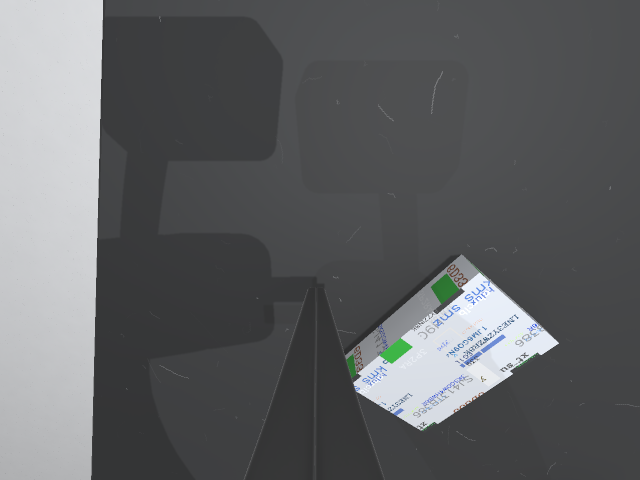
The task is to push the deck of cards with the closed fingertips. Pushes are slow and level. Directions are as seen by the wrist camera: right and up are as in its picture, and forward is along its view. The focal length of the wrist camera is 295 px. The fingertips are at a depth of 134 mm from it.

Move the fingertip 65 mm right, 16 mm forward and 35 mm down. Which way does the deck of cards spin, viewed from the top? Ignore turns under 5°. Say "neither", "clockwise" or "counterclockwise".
neither
